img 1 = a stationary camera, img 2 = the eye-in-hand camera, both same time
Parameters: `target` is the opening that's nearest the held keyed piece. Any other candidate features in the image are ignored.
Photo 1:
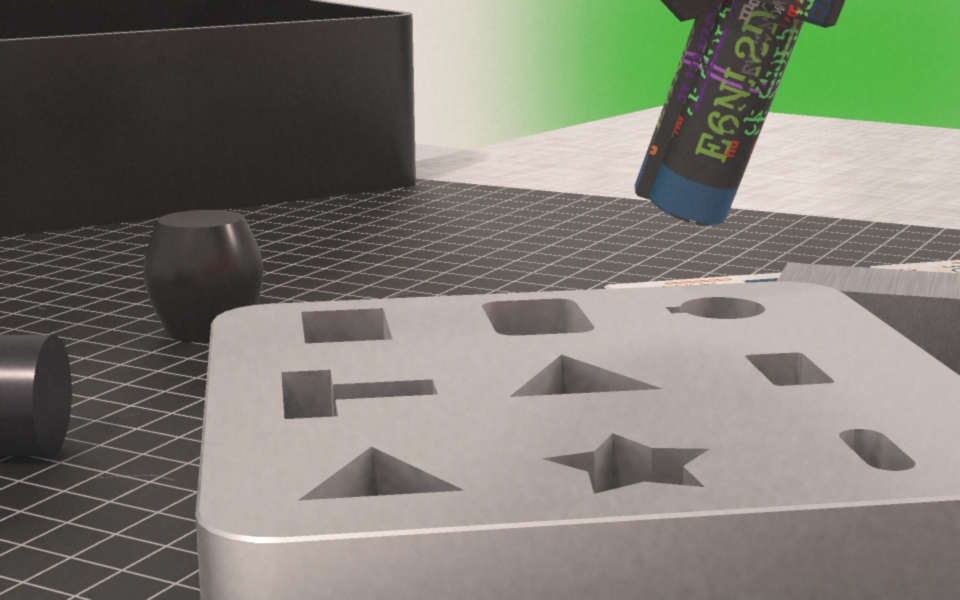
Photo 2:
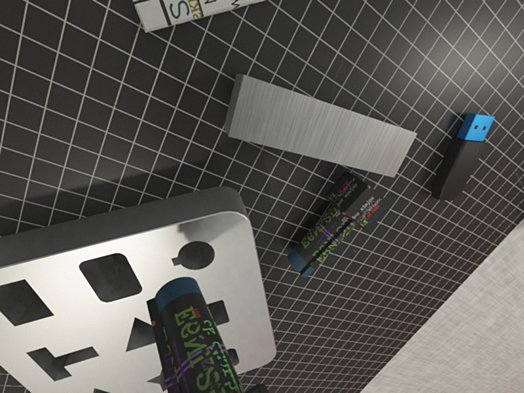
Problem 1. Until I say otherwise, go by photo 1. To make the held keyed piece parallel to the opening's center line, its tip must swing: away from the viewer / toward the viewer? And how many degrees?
Toward, 8°

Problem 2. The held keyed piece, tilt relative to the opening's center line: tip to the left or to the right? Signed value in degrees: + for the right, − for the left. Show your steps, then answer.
Tip at (685, 208)
30 mm back along its center line: (754, 27)
If it were straight, that would be at (689, 12)
The difference has a component of 65.0 px to the right
At about 6.81 px/mm, that's 65.0 / 6.81 = 9.5 mm
Its rear end leans asin(9.5 / 30) = 18° that way, so its tip points to the left
Answer: -18

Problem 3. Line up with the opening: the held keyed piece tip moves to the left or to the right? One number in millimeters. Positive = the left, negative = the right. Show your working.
Tip at (685, 208), opening at (722, 307)
Gap along the axis ≈ 15.7 mm
Pushed straight in, it lands at (683, 306)
Its miss has a component of 39.3 px to the left
Scale that way ≈ 6.44 px/mm
Offset = 39.3 / 6.44 = 6.1 mm
Answer: -6.1

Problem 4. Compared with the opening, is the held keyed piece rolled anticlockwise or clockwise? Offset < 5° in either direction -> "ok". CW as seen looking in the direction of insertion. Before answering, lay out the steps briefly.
Across its tip, its midline runs from (643, 196) to (726, 221)
Matched to the opening, that would run from (644, 198) to (725, 218)
So it's rolled about 9° clockwise
Answer: Clockwise
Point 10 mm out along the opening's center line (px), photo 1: (724, 245)
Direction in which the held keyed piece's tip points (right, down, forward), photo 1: [-0.29, 0.87, 0.41]
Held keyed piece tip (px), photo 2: (176, 290)
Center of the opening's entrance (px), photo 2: (196, 255)
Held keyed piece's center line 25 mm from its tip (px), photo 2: (205, 374)
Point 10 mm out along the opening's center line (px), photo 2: (196, 275)
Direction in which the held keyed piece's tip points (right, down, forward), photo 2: [-0.51, -0.52, 0.68]
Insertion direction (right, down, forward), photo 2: [-0.23, -0.43, 0.87]
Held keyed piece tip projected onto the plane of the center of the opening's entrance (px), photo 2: (179, 257)
